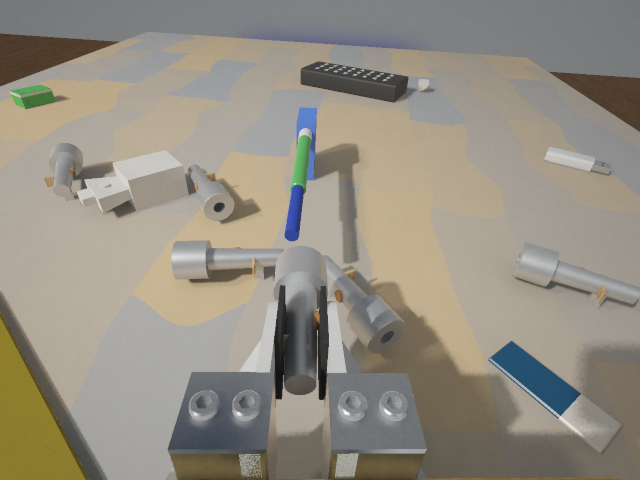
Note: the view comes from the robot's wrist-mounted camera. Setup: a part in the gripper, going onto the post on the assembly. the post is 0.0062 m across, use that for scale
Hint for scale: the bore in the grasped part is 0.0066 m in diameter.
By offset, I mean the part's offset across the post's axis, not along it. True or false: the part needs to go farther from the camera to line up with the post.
True
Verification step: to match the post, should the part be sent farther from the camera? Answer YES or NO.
YES
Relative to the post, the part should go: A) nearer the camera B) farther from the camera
B
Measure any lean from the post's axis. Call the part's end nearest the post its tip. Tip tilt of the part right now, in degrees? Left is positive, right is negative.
+3°
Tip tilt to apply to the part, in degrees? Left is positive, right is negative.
-3°
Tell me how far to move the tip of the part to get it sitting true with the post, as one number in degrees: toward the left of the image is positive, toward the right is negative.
-3°
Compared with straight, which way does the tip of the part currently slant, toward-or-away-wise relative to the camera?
Away from the camera
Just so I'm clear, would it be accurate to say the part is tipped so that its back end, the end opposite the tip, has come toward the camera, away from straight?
Yes
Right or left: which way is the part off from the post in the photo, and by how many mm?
Right, 5 mm
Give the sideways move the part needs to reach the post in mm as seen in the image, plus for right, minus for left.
-5 mm
